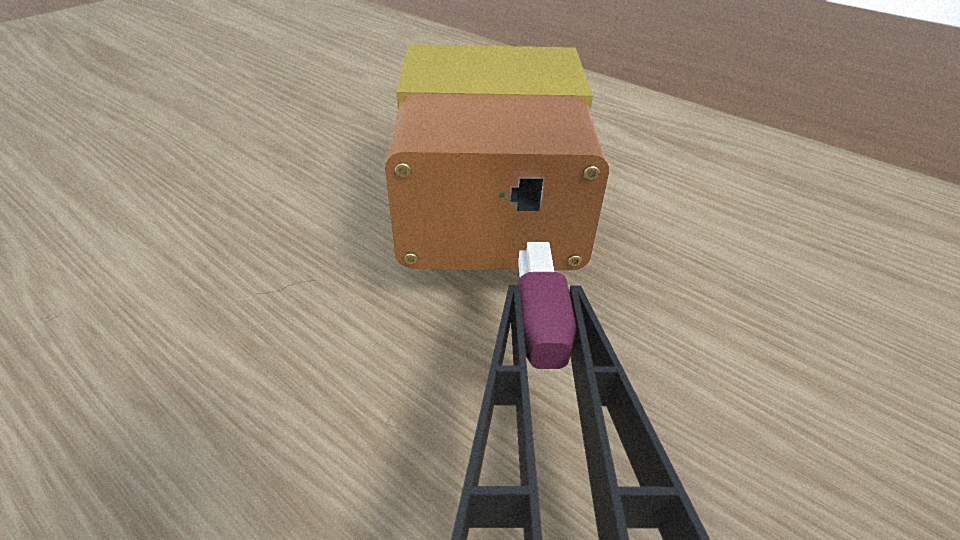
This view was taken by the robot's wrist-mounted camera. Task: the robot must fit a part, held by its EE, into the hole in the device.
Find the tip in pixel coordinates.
[536, 256]
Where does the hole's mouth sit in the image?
[529, 195]
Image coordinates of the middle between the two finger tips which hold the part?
[542, 301]
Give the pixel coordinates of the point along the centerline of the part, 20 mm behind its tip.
[542, 301]
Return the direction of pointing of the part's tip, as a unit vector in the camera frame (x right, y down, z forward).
[-0.01, -0.66, 0.75]
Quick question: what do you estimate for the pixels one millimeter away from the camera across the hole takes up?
2.7
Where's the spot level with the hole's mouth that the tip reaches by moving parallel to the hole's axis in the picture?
[533, 232]
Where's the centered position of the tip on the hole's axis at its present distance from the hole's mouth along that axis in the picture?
[532, 218]
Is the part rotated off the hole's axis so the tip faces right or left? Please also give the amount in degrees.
0.5° left
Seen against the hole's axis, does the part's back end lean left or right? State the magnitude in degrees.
0.5° right
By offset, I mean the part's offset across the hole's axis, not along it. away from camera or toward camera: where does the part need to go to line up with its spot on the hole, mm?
toward camera, 14.9 mm
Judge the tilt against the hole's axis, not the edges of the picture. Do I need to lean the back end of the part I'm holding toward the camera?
No.
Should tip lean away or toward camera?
toward
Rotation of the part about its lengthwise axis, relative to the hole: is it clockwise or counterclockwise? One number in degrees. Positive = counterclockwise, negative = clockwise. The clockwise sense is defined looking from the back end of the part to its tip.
0.0
